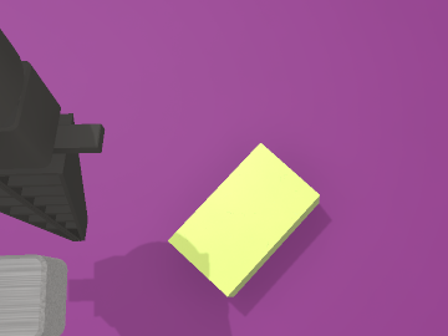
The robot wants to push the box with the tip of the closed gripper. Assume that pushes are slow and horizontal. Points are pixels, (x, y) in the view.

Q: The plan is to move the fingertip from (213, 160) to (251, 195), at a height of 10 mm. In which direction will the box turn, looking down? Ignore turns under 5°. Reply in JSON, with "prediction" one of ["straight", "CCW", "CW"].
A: {"prediction": "CW"}
